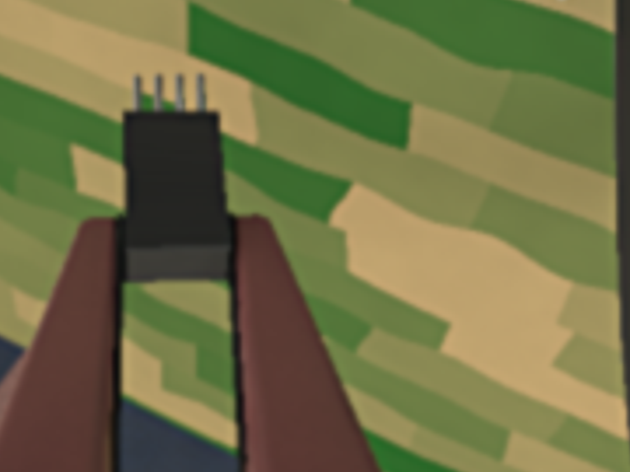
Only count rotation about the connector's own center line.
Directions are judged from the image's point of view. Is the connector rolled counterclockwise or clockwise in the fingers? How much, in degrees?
2° clockwise
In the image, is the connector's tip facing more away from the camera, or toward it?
away
